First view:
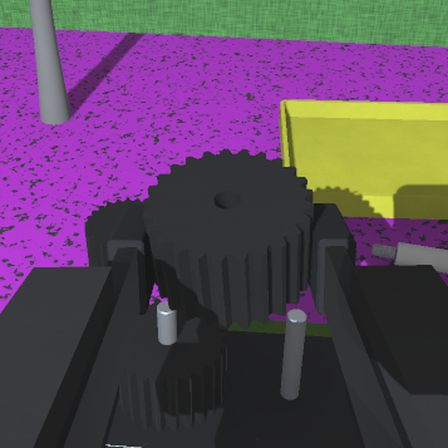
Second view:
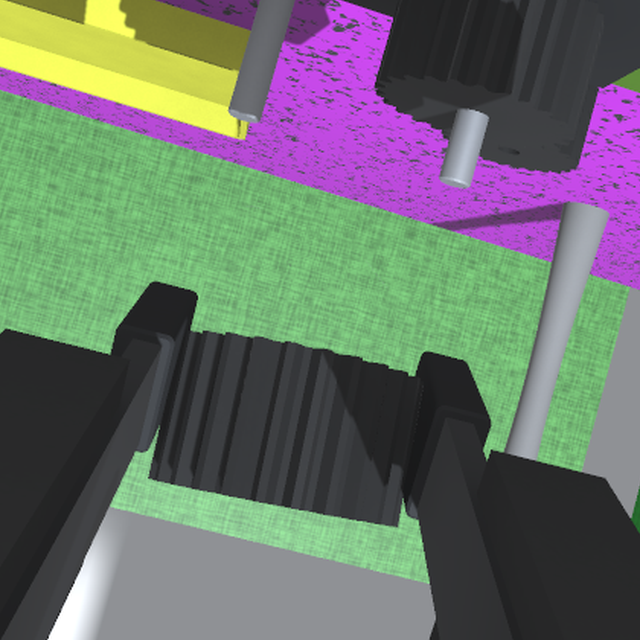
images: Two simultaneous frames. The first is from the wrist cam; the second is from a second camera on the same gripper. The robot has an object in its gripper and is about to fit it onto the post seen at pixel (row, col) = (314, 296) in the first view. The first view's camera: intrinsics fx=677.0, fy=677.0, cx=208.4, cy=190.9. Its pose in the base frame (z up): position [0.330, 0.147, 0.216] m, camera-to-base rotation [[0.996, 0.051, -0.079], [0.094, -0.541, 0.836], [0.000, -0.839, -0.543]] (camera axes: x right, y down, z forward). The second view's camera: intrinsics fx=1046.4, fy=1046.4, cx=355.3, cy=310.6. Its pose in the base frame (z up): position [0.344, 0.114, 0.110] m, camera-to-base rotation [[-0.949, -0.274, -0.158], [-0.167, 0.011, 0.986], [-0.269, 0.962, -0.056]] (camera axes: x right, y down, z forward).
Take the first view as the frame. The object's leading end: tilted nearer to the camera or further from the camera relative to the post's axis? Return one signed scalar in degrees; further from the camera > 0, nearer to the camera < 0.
8
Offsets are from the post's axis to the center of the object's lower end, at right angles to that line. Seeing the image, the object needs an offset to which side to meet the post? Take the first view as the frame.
The right
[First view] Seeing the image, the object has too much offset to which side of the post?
The left
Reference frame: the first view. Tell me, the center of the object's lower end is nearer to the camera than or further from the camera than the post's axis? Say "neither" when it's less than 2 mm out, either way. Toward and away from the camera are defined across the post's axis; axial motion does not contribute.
Nearer
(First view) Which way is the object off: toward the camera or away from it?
Toward the camera, 27.2 mm.
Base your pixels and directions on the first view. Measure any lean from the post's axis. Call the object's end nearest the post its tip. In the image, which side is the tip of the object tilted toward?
Right
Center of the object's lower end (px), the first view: x=232, y=267
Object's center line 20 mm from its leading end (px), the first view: x=228, y=206
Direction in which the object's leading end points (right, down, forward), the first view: [0.07, 0.76, 0.64]
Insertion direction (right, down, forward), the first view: [0.00, 0.84, 0.54]
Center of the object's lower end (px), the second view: x=302, y=360
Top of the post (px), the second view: x=243, y=117
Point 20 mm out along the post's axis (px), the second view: x=212, y=224
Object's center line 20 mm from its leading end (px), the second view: x=276, y=488
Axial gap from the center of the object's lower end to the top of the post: 39.2 mm
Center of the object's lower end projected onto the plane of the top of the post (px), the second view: x=369, y=121
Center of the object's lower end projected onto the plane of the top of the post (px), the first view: x=229, y=377
